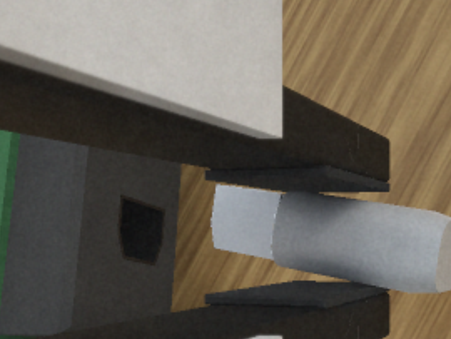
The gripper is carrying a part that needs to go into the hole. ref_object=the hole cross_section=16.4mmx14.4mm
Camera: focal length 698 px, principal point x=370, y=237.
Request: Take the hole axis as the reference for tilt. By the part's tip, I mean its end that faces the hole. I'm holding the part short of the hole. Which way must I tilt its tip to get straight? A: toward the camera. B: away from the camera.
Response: A

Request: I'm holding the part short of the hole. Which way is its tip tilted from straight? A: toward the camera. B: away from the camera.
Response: B

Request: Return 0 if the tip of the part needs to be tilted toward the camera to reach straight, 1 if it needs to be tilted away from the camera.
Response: 0

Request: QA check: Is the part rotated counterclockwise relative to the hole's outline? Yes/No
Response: Yes

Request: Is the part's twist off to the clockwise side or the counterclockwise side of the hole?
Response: counterclockwise

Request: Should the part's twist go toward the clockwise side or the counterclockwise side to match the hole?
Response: clockwise

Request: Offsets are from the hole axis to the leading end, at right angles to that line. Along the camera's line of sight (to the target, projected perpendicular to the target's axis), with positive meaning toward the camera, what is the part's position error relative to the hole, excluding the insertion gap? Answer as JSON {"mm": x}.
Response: {"mm": 14}

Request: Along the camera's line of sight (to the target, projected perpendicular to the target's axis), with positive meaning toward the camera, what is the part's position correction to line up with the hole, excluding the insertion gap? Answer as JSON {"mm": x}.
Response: {"mm": -14}

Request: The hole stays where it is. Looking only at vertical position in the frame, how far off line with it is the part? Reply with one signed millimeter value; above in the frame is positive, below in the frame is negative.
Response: +2 mm

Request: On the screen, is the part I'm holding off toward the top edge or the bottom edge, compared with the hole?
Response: top

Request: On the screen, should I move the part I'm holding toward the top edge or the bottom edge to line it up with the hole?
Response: bottom

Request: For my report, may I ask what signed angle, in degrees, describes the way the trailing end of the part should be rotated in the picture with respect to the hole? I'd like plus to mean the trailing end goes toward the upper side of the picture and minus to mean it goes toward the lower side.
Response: +12°

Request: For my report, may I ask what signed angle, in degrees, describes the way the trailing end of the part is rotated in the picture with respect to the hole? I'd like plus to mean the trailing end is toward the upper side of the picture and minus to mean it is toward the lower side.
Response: -12°

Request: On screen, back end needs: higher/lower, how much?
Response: Higher, 12°
